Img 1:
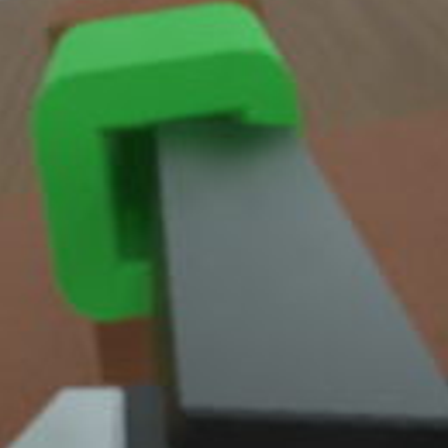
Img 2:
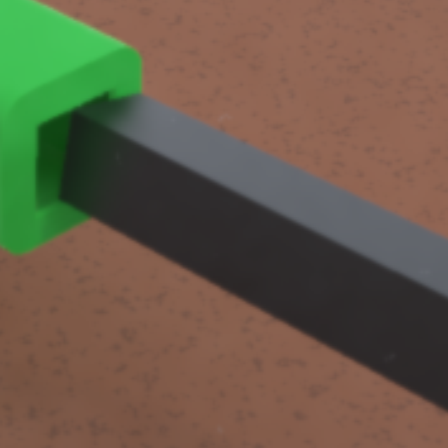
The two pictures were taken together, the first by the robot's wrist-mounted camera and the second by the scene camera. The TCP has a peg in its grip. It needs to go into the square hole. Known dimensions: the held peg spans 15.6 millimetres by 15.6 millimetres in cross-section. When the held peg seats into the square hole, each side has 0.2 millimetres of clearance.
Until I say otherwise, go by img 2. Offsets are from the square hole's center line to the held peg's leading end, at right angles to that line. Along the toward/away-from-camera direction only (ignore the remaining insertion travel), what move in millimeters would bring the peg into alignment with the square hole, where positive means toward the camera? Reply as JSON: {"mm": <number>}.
{"mm": 3.5}

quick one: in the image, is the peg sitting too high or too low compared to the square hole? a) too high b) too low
a

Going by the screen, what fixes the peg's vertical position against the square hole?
Bring it lower

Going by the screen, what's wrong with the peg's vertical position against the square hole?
It's high

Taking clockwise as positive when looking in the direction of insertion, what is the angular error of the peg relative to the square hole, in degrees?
11°
